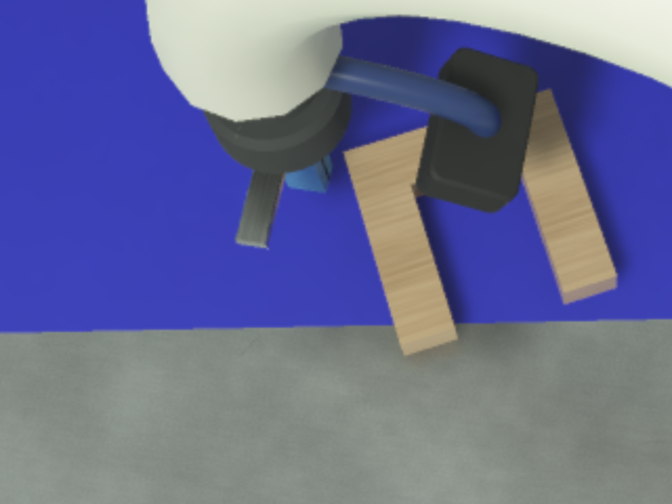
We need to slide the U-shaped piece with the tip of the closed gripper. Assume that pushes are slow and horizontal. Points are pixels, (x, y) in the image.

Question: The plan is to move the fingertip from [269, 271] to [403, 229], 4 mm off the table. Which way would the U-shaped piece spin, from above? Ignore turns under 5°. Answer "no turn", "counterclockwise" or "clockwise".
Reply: no turn
